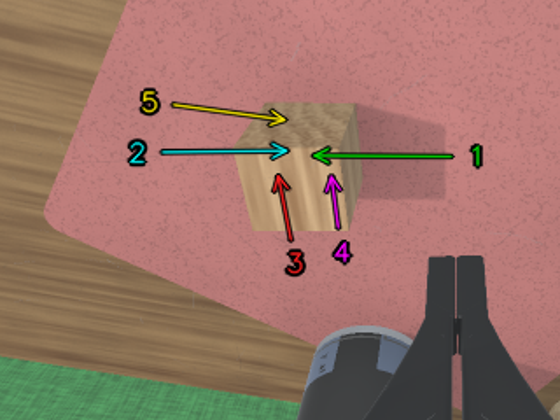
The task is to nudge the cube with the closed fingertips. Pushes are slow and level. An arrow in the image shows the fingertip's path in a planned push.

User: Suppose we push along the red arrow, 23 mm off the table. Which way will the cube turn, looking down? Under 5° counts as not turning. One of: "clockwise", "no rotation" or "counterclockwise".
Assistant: clockwise
